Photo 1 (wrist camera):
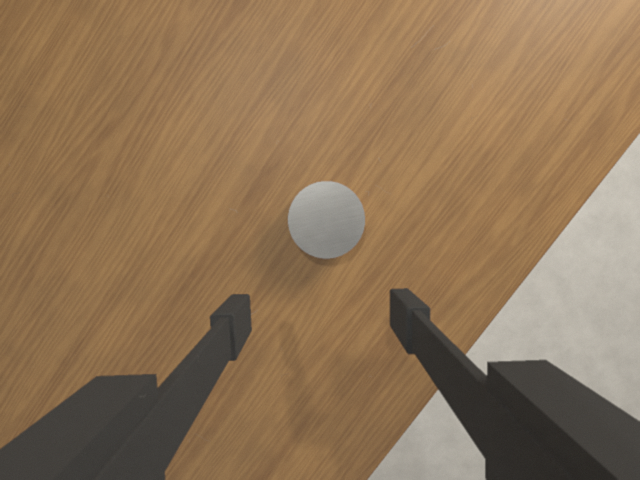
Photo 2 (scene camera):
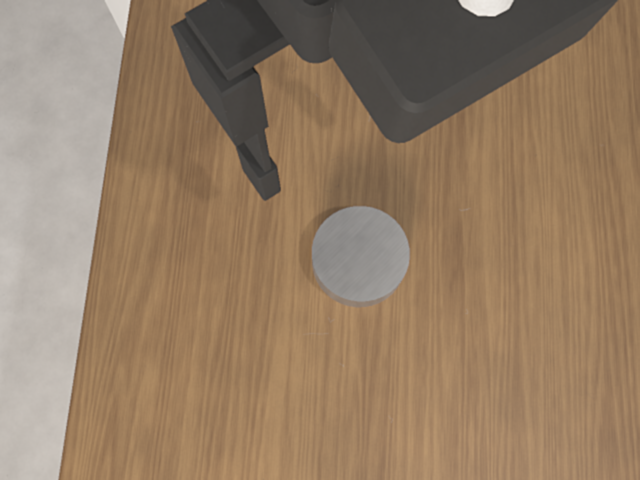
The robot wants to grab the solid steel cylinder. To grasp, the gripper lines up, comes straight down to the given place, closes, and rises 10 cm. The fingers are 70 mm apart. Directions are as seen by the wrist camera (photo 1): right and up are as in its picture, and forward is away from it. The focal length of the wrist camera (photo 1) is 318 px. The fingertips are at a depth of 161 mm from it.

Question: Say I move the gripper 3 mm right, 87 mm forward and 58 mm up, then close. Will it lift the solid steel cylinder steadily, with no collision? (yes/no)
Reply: yes
